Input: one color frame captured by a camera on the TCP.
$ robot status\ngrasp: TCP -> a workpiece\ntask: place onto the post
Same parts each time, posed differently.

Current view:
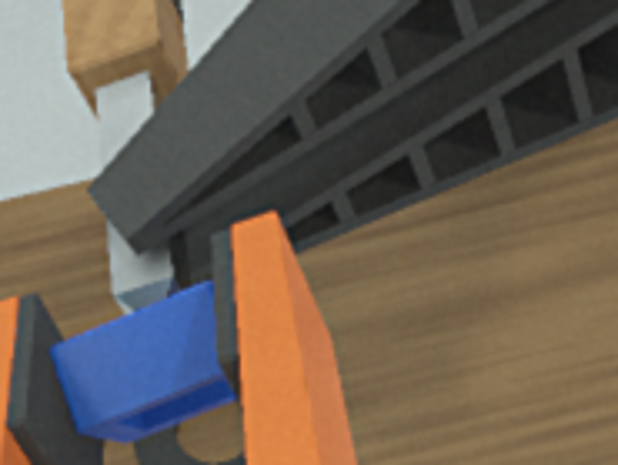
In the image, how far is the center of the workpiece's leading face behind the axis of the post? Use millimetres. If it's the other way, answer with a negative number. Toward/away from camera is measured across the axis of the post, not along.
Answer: -5.2

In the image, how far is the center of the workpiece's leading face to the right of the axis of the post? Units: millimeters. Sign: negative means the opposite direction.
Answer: -0.5

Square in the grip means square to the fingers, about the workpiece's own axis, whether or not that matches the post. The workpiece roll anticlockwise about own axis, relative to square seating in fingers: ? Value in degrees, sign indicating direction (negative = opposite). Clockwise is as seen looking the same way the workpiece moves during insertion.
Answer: -1

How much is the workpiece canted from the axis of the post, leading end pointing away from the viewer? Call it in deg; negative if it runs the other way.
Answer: -26

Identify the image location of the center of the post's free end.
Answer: x=155, y=315

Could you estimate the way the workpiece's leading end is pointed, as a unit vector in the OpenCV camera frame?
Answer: [-0.33, -0.92, 0.22]

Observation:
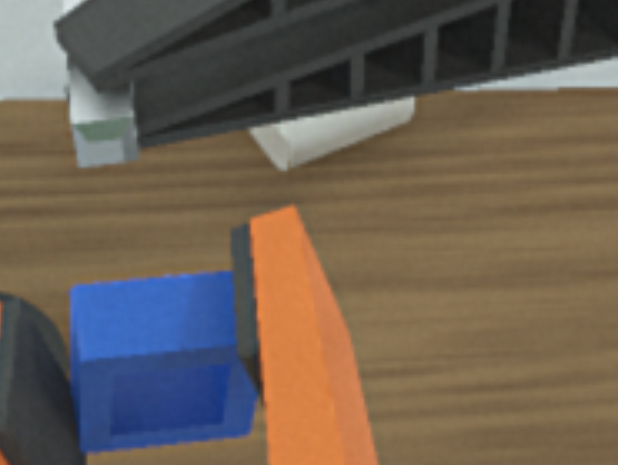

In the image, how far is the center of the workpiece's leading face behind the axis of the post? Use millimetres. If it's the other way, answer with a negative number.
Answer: +3.2

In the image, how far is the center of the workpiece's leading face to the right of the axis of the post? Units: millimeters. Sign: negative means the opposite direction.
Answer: +3.9

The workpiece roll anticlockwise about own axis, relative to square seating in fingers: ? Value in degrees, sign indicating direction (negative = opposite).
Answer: -24

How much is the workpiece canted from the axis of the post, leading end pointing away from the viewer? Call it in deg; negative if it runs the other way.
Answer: -5

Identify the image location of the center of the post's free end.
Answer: x=106, y=152

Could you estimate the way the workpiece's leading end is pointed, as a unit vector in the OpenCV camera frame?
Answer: [-0.15, -0.82, 0.55]

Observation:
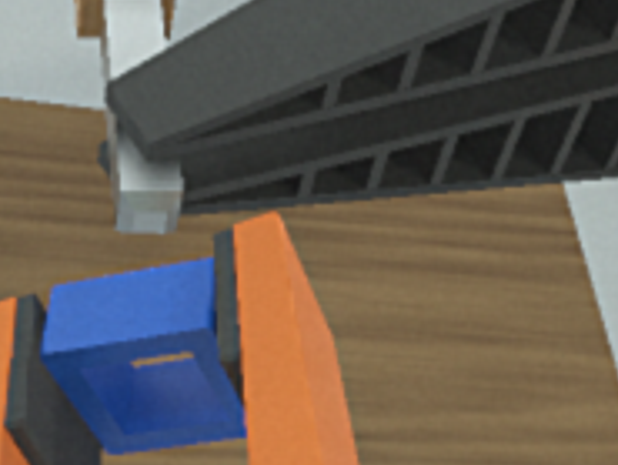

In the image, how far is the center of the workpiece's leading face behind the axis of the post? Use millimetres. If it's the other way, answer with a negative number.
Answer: -3.3

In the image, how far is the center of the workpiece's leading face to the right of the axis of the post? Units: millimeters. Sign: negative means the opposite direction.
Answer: +0.6

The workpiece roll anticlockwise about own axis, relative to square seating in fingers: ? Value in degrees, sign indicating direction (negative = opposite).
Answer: 0

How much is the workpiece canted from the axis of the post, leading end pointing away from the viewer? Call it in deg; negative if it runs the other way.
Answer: +2

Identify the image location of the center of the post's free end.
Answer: x=149, y=222

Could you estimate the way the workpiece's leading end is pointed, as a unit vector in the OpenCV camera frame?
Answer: [0.10, -0.78, 0.61]

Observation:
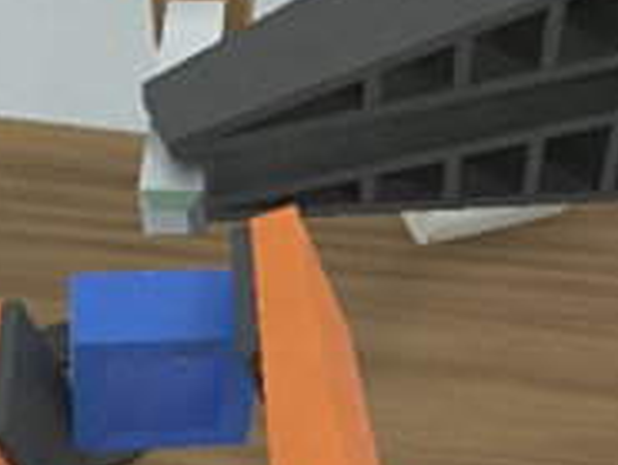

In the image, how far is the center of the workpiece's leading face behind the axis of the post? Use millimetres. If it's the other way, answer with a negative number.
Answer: +1.5

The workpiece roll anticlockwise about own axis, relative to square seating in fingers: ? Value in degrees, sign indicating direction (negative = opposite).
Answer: -24

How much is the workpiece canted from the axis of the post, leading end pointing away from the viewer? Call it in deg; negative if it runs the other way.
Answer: 0

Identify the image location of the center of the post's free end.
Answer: x=171, y=223

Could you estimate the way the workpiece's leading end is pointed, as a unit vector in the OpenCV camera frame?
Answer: [-0.08, -0.78, 0.63]

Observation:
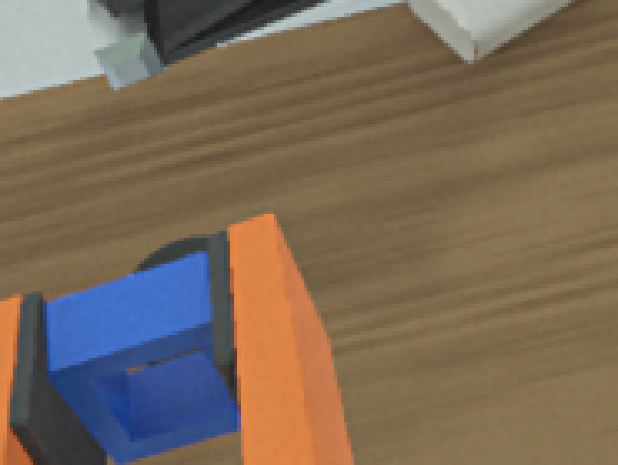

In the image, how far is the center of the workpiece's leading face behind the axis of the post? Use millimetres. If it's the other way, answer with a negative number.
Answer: 0.0

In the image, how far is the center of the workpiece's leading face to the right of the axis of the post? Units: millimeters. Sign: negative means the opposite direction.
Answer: 0.0

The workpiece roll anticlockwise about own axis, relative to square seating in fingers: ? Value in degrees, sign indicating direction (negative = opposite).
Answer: 0

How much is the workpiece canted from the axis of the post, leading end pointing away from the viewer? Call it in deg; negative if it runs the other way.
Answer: 0

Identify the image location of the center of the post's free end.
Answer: x=130, y=71

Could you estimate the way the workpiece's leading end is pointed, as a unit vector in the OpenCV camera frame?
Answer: [-0.08, -0.78, 0.63]

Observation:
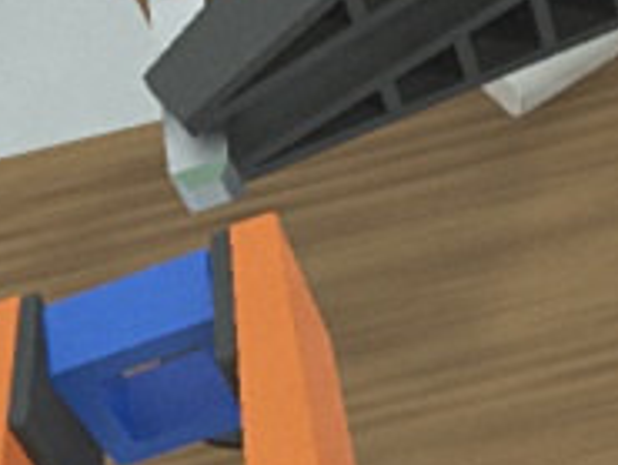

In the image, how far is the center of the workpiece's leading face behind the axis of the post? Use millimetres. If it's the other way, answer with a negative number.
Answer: -1.0

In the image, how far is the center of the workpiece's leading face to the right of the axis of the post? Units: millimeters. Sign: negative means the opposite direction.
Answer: -8.5

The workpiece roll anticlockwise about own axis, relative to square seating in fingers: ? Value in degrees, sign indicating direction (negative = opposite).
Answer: 0

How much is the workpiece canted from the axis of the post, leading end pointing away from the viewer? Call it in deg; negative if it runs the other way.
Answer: +1

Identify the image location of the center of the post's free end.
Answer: x=211, y=195

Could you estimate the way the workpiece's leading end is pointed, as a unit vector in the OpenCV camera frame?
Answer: [-0.13, -0.76, 0.64]
